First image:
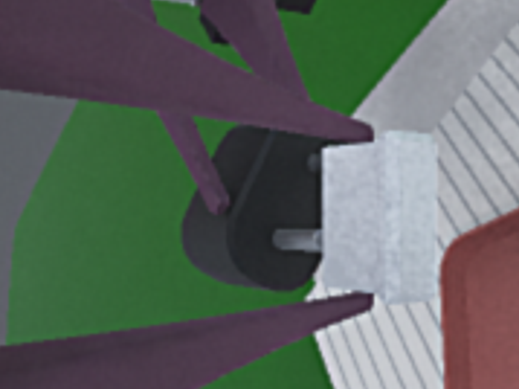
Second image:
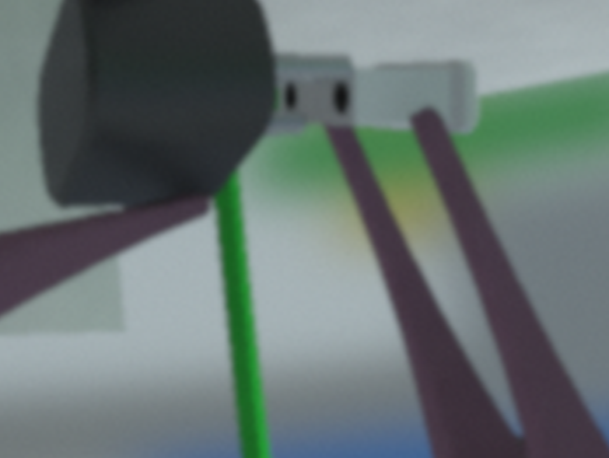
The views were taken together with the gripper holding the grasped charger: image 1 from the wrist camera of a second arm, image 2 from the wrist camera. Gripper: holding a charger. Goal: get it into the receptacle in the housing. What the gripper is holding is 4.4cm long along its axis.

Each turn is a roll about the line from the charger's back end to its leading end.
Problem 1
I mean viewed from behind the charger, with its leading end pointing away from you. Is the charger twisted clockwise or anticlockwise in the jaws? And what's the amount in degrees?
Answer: 28° anticlockwise

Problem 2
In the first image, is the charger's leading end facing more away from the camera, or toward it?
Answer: toward

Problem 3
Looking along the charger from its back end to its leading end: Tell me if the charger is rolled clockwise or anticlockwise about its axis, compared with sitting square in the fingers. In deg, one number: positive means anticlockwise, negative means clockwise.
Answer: 28

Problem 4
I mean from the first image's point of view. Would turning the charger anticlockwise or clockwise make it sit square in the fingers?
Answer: anticlockwise
